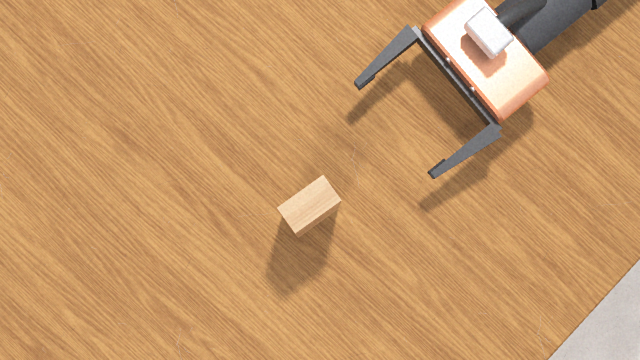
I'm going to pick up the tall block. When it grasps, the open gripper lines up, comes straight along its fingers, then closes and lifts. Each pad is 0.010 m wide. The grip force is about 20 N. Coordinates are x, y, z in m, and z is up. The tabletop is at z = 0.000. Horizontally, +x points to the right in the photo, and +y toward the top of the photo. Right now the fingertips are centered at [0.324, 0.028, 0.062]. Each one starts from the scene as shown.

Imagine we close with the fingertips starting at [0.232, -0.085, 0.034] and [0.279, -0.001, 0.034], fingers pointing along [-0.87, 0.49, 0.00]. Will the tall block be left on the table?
Yes.

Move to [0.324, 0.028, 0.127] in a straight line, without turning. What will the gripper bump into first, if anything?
Nothing

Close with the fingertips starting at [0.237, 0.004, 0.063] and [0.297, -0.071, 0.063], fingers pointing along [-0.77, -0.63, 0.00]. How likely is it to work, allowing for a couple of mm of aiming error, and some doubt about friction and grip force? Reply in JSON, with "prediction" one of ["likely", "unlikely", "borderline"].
{"prediction": "borderline"}
